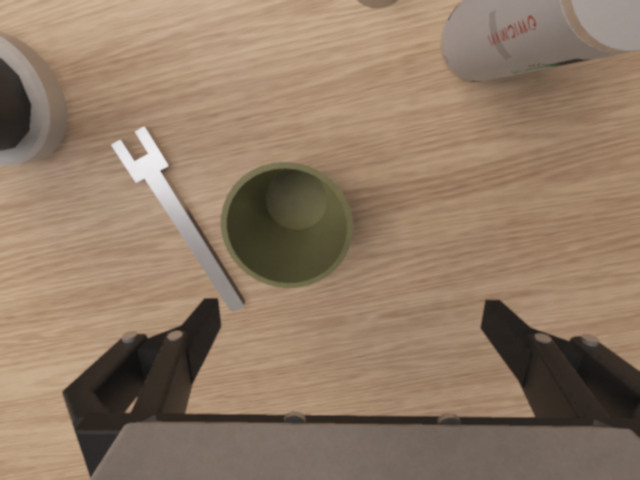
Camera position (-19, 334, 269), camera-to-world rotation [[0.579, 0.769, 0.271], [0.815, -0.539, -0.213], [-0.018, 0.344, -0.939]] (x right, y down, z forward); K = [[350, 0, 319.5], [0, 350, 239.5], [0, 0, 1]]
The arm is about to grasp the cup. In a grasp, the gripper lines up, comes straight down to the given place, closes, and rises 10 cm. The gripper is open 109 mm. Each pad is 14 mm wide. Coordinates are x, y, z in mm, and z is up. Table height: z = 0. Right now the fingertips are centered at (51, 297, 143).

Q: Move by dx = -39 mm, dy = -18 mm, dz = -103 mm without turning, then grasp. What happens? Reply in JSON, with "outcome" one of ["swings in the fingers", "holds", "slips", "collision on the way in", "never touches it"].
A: {"outcome": "holds"}

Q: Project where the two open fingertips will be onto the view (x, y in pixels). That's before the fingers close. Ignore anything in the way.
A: (206, 202) and (367, 202)

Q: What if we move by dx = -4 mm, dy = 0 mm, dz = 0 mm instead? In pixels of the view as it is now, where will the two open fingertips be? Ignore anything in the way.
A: (213, 306) and (477, 308)

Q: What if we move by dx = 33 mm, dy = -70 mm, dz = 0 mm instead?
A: (156, 433) and (380, 435)
